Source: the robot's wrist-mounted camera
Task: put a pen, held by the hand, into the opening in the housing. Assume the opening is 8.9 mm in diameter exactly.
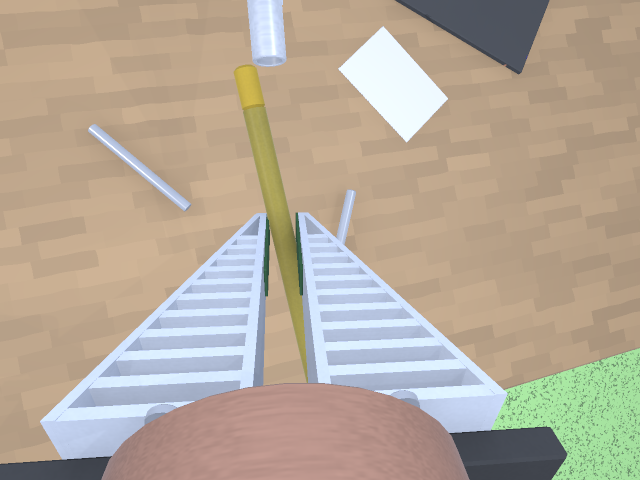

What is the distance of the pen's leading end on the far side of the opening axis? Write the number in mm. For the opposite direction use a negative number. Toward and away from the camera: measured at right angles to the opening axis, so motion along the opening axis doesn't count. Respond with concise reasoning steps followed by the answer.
Leading end at (244, 67), opening at (269, 61)
Gap along the axis ≈ 3.3 mm
Pushed straight in, it lands at (243, 57)
Its miss has a component of 5.2 px to the near side
Scale that way ≈ 0.96 px/mm
Offset = 5.2 / 0.96 = 5.4 mm
So: -5.4
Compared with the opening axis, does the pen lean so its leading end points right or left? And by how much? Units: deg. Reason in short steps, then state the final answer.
Leading end at (244, 67)
50 mm back along its center line: (277, 211)
If it were straight, that would be at (258, 214)
The difference has a component of 19.5 px right
At about 2.81 px/mm, that's 19.5 / 2.81 = 6.9 mm
Its tail end leans asin(6.9 / 50) = 8° that way, so its leading end points left
So: Left, 8 deg
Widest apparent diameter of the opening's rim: 25 px
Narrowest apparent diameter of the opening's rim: 8 px
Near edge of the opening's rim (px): (269, 57)
